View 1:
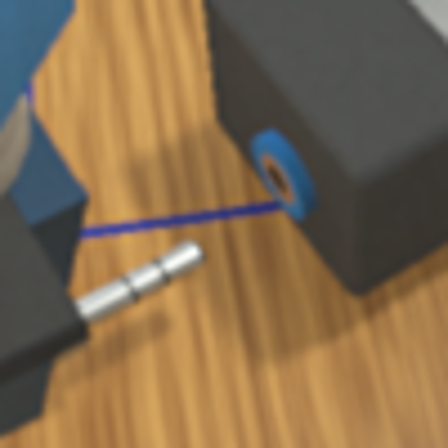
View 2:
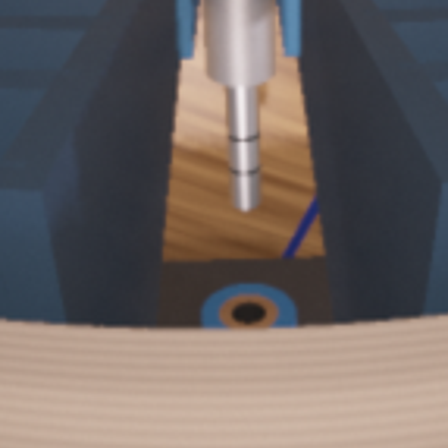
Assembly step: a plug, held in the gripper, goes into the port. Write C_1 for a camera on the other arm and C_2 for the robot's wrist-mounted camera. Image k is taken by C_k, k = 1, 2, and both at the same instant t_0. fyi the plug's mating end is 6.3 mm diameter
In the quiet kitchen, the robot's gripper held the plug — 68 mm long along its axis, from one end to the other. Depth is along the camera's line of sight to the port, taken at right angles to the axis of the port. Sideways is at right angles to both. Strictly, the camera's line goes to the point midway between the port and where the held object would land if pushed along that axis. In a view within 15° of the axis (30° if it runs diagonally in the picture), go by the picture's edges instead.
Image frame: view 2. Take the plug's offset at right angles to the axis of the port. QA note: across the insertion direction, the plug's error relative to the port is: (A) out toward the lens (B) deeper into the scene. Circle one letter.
B

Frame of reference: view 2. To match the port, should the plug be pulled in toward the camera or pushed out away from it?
Pulled in

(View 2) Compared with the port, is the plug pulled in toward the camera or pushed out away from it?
Pushed out
